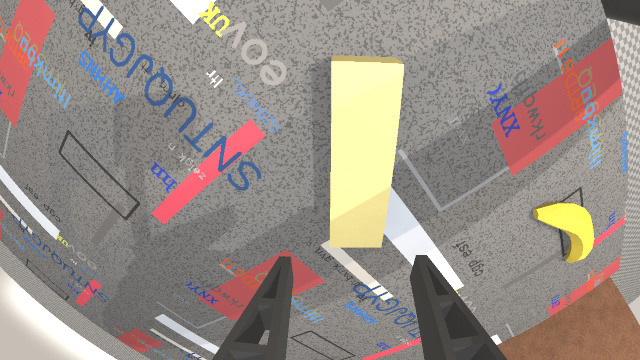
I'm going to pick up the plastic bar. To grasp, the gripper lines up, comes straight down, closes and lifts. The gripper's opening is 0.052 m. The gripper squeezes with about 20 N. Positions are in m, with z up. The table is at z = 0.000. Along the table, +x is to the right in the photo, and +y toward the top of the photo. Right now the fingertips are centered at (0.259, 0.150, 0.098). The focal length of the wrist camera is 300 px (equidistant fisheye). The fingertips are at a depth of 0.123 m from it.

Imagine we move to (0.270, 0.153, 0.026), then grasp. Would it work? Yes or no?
No

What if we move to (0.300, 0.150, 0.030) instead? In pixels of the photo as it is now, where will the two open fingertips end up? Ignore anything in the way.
(370, 183) and (450, 183)

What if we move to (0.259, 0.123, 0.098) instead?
(296, 304) and (400, 302)

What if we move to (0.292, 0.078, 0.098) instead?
(354, 344) and (436, 339)

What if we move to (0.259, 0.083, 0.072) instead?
(302, 306) and (383, 305)

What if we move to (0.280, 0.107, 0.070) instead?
(336, 280) and (421, 277)

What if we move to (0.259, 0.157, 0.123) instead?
(284, 309) and (428, 306)

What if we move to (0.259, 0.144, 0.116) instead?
(289, 311) and (417, 309)

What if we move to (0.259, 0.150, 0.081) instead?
(295, 240) and (405, 240)
